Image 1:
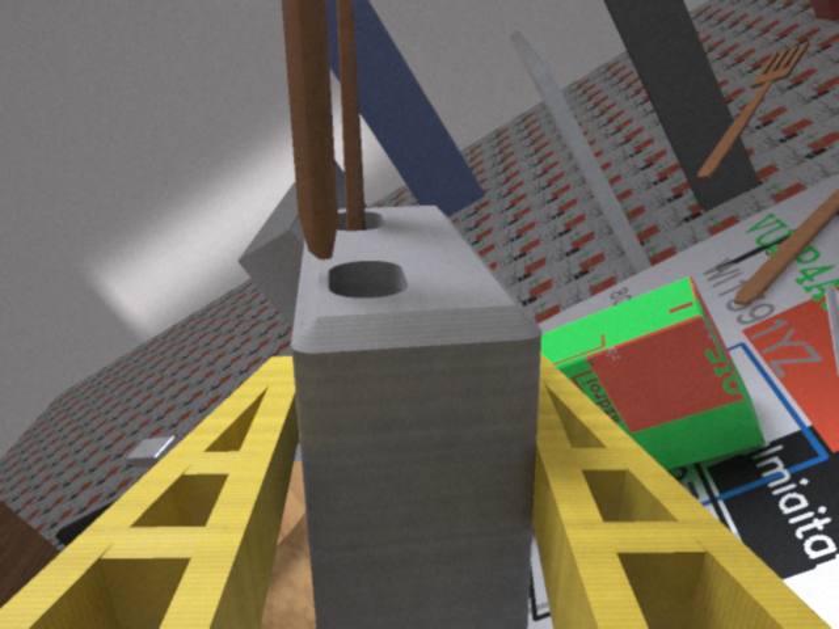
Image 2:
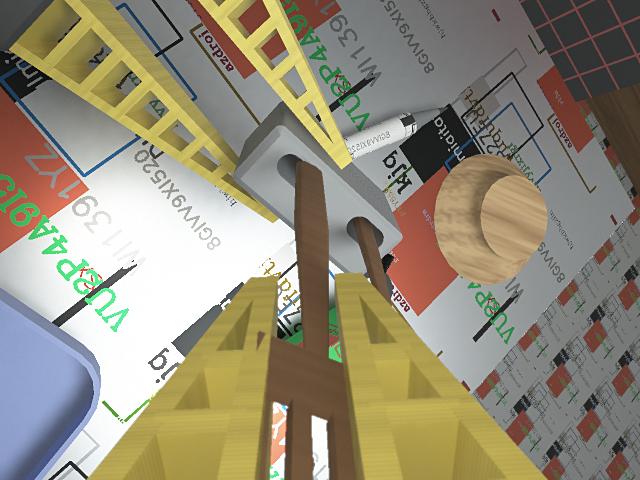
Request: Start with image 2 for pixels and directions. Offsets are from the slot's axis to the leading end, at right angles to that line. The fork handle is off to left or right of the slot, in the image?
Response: Right
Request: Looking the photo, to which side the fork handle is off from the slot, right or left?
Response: Right
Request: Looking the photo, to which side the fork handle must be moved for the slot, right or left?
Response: Left
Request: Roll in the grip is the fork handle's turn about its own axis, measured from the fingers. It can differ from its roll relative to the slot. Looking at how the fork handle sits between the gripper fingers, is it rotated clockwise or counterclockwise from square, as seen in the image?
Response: Clockwise
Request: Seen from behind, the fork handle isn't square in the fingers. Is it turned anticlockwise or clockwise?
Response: clockwise
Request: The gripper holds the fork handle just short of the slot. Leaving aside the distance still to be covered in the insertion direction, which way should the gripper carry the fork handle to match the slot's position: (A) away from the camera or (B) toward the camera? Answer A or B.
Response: A
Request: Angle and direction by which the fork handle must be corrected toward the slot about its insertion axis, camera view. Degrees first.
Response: 17° clockwise
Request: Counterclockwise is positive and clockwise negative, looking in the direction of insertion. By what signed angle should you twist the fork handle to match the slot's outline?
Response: -17°
